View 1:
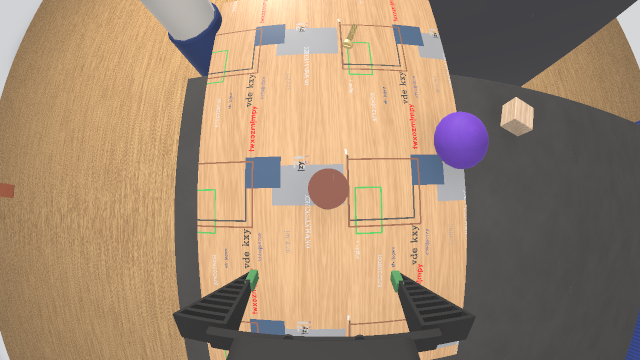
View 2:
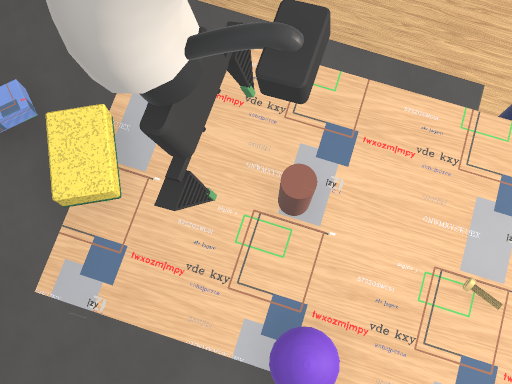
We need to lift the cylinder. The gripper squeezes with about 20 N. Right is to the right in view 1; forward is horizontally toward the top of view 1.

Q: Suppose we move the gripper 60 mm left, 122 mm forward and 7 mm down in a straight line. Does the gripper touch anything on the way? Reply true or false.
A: false
